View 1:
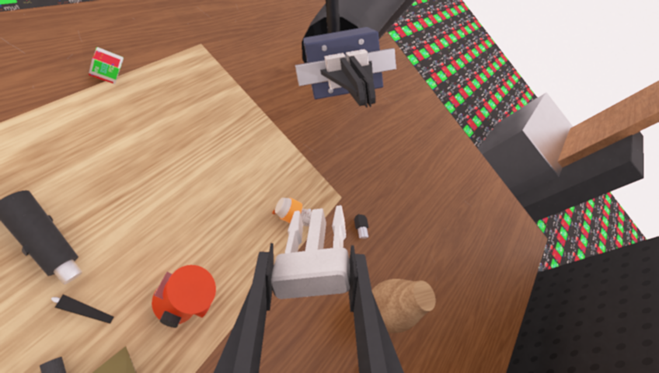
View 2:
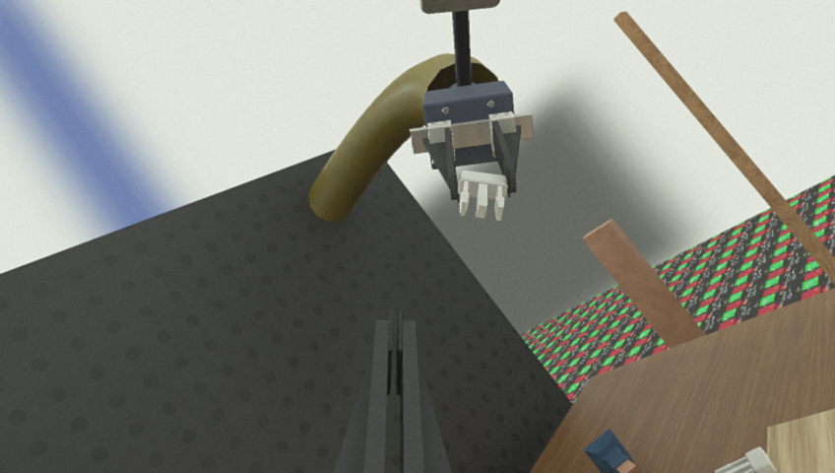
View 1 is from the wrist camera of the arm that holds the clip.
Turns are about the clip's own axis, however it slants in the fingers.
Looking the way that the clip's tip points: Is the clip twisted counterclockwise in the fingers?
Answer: yes
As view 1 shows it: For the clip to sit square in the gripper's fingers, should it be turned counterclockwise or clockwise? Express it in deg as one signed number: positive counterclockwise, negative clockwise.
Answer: -14
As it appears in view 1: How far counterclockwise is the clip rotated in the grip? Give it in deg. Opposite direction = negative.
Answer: +14
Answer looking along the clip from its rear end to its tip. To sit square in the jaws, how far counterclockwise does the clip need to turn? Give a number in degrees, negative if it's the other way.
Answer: -14
